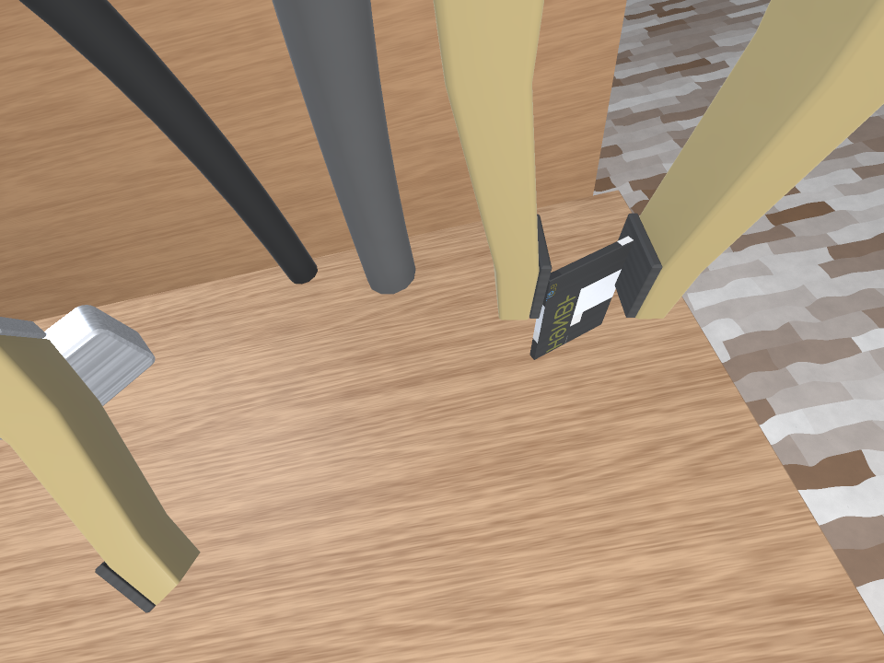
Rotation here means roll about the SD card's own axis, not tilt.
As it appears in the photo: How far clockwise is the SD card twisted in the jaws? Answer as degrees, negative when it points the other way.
-29
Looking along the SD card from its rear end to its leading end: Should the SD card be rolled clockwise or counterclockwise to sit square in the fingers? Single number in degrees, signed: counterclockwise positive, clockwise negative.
-29
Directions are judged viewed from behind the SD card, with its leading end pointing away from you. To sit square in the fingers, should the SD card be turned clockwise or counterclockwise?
Clockwise
